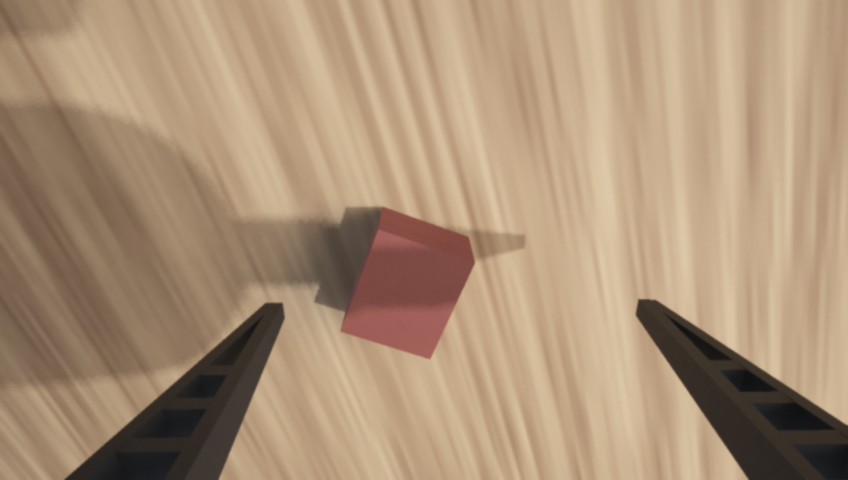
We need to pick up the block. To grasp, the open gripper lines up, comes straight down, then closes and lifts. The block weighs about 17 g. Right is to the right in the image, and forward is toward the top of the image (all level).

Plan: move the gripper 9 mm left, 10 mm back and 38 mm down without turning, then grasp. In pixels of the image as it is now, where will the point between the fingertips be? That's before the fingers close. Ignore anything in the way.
(423, 275)

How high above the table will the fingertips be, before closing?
5 mm

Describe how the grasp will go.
It's held firmly, and lifts cleanly.
